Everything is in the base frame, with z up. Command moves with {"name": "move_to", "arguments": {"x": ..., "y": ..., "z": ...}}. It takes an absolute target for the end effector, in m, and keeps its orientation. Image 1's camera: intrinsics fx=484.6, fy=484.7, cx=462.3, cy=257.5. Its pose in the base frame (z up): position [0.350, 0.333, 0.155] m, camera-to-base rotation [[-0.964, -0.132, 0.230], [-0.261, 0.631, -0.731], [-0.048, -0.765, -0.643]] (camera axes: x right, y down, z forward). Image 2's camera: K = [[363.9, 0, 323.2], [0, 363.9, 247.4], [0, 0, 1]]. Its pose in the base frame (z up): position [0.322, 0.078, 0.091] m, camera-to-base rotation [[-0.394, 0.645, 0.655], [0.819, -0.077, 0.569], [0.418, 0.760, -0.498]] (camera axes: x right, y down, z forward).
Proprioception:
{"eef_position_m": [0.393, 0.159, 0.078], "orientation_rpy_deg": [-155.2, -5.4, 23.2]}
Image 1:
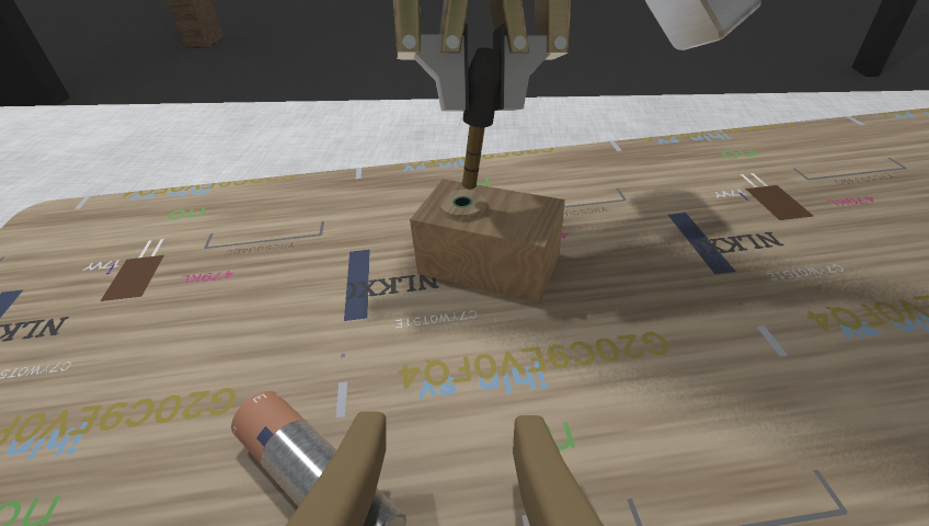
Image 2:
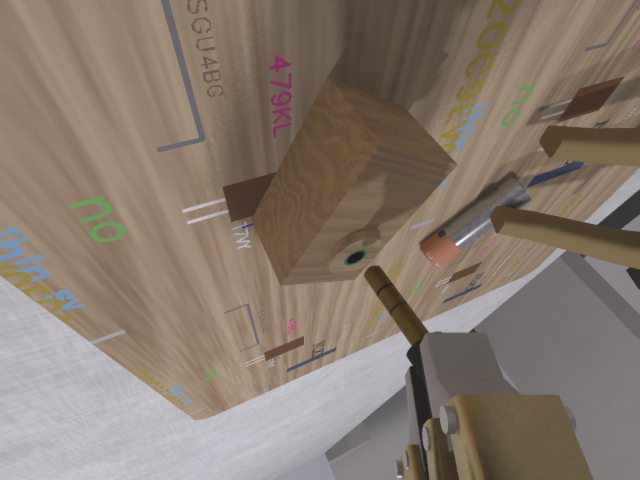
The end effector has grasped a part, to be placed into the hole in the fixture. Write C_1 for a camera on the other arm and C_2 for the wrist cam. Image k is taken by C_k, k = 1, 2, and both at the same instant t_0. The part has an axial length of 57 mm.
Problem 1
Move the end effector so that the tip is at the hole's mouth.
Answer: {"name": "move_to", "arguments": {"x": 0.396, "y": 0.159, "z": 0.070}}

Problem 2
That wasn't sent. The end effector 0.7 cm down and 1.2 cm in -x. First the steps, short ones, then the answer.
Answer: Now at [0.393, 0.159, 0.078]
Move by [-0.012, 0.000, -0.007]
x: 0.393 - 0.012 = 0.381
y: 0.159 + 0.000 = 0.159
z: 0.078 - 0.007 = 0.071
=> {"name": "move_to", "arguments": {"x": 0.381, "y": 0.159, "z": 0.071}}

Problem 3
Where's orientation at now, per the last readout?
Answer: [-155.2, -5.4, 23.2]
